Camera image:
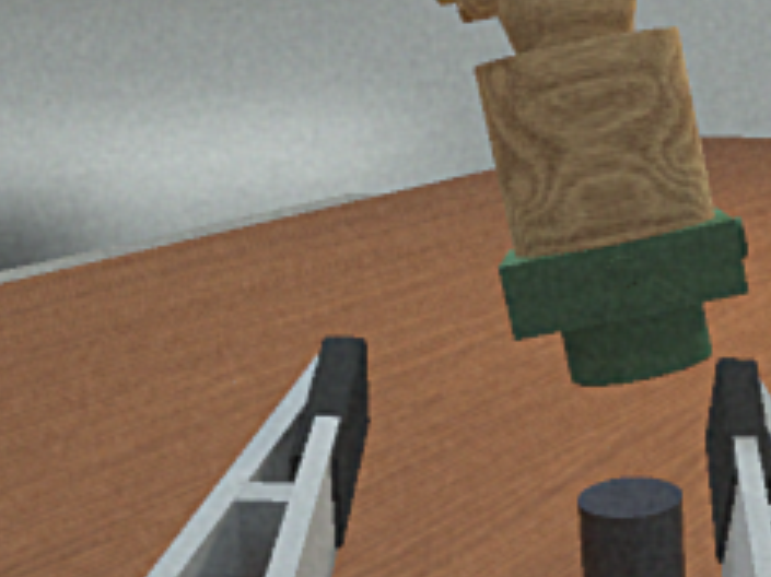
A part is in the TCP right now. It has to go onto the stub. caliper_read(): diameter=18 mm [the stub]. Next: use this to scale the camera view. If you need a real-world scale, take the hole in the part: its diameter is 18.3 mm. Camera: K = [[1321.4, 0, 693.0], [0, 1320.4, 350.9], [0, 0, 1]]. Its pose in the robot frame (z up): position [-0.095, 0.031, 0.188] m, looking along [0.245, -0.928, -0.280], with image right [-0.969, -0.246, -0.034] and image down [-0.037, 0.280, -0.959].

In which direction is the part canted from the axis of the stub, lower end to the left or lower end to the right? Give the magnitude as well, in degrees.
9° right
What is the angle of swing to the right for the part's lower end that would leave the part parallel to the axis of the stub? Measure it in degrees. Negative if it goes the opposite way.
-9
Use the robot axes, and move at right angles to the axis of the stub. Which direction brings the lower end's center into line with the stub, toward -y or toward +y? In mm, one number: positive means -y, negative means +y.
+2
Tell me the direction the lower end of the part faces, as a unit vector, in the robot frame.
[-0.18, 0.06, -0.98]
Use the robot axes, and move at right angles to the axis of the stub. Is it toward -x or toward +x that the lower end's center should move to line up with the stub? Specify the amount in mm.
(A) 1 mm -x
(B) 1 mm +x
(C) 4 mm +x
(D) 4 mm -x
C
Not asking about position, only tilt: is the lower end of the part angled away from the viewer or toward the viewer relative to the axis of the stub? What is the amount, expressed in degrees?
6° toward
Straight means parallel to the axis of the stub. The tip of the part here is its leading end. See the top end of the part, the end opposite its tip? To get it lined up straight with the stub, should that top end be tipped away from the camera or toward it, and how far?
Toward the camera, 6 degrees.
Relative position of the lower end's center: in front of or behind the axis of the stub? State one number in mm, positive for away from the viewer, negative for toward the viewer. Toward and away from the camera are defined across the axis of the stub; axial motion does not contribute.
-4
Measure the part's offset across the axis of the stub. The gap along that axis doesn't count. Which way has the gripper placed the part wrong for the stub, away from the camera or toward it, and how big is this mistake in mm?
Toward the camera, 4 mm.
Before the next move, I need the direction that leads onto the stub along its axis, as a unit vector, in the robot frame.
[0.00, 0.00, -1.00]
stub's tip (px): (630, 496)
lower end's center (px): (642, 367)
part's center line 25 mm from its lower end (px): (611, 216)
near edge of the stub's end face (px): (630, 517)
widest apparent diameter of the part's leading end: 144 px
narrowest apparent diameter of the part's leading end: 26 px
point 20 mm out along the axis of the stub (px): (624, 385)
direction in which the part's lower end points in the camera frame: [0.19, 0.97, 0.18]
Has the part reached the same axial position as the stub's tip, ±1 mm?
no
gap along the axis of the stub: 24 mm
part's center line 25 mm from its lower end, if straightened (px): (635, 216)
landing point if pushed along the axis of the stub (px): (648, 503)
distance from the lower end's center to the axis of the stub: 5 mm
